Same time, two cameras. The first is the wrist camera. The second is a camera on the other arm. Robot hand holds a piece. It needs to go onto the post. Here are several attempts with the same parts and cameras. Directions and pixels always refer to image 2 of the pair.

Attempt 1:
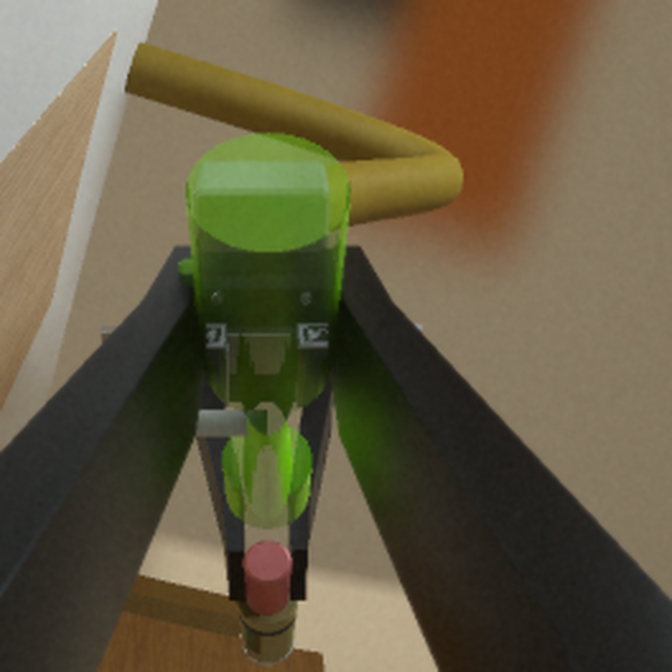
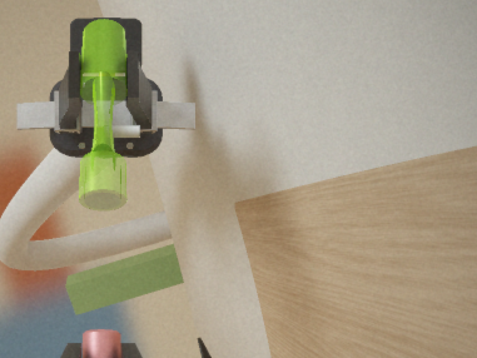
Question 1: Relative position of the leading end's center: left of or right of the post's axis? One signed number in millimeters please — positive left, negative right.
0.0
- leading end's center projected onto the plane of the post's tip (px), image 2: (101, 331)

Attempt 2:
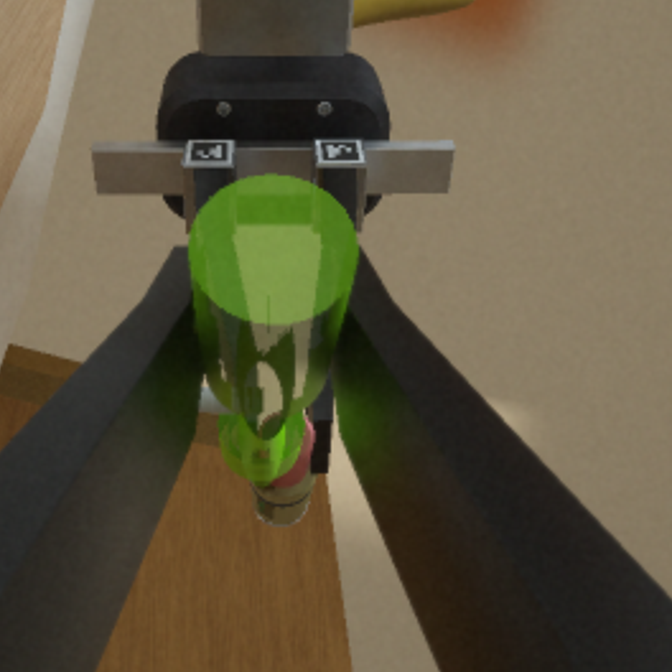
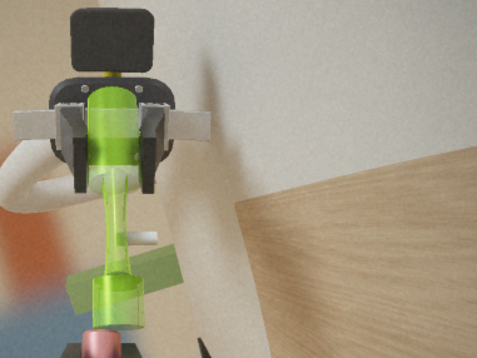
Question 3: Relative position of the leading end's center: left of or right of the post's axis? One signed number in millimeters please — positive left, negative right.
-5.7
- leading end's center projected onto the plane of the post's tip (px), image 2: (119, 332)

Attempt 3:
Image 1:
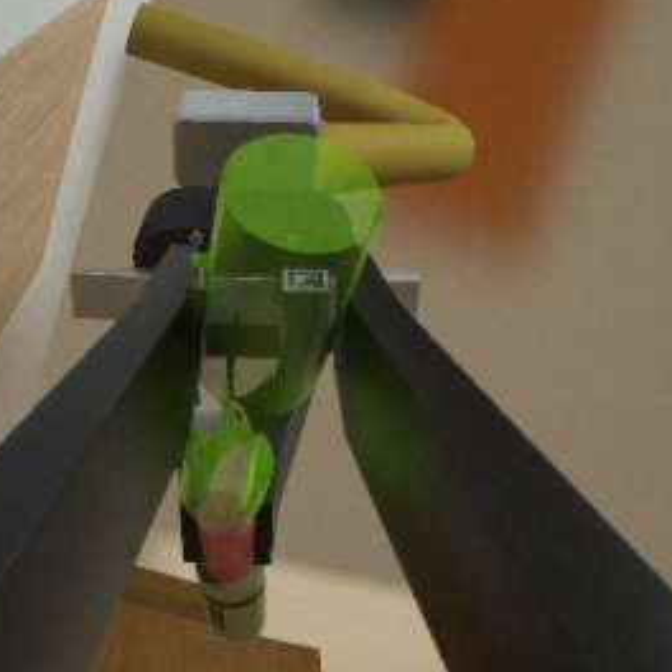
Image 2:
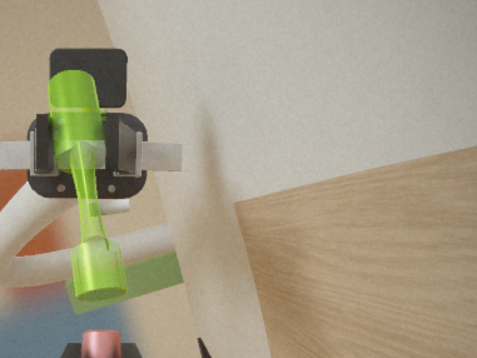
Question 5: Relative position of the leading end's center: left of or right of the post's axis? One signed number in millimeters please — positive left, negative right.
0.0
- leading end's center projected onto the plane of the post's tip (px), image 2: (101, 331)

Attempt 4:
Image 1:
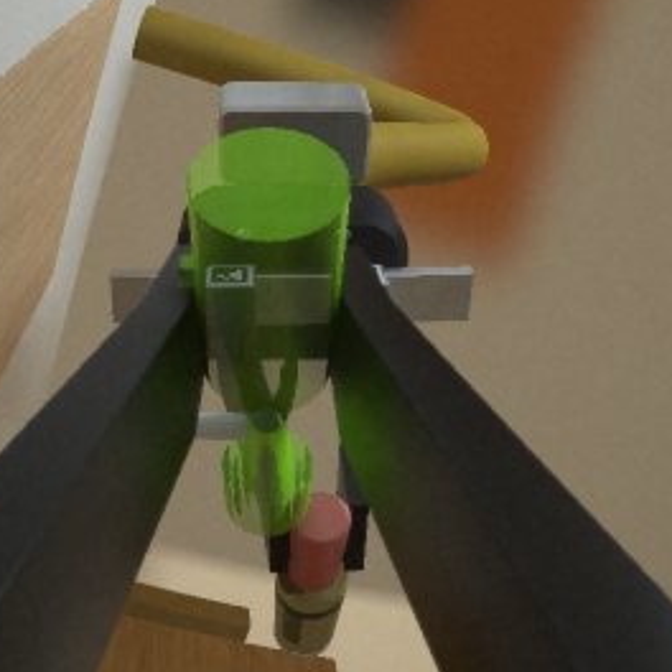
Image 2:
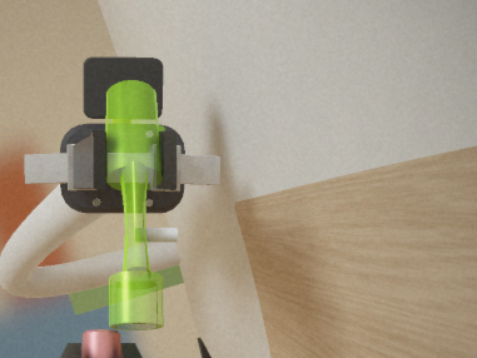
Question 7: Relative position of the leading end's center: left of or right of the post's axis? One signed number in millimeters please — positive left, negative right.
-11.2
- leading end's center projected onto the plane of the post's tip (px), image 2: (136, 330)

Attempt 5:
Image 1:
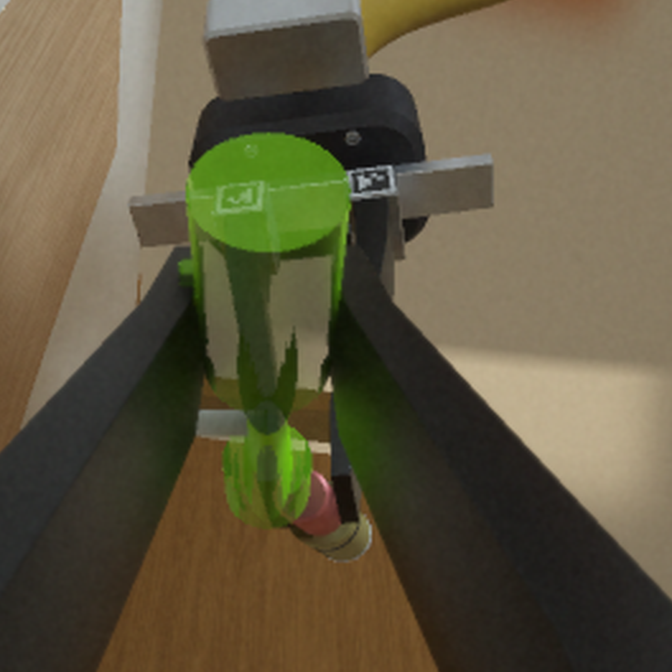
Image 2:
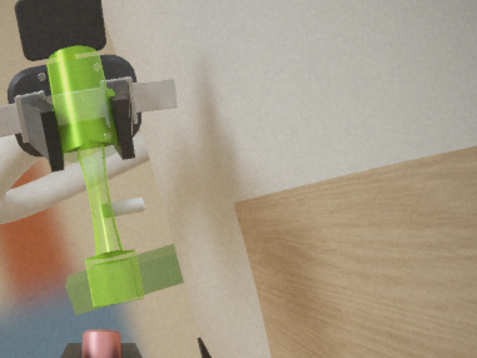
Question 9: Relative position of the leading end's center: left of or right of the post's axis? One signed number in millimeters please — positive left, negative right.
-5.6
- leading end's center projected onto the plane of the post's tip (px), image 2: (119, 332)

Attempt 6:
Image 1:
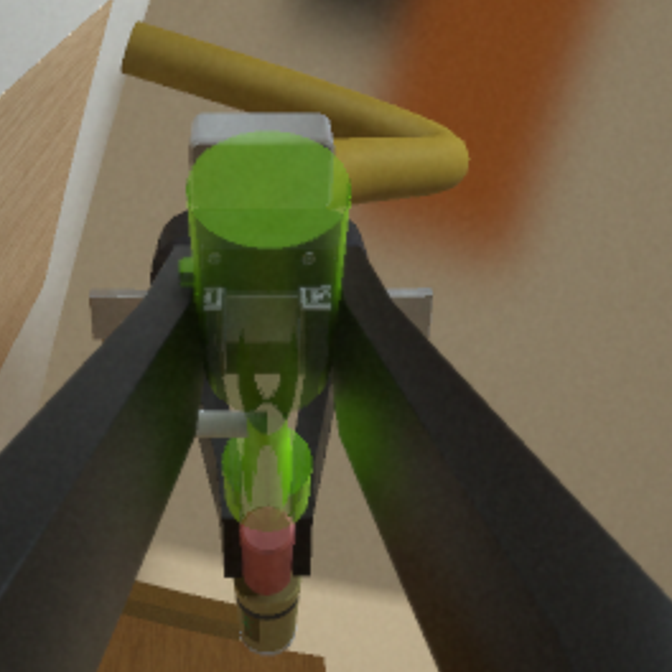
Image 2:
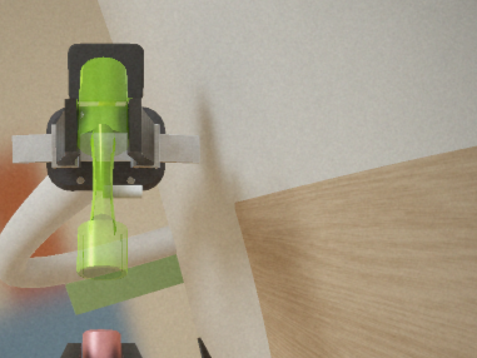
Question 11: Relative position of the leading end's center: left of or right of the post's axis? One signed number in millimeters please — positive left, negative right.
0.0
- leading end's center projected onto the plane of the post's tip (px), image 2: (101, 331)
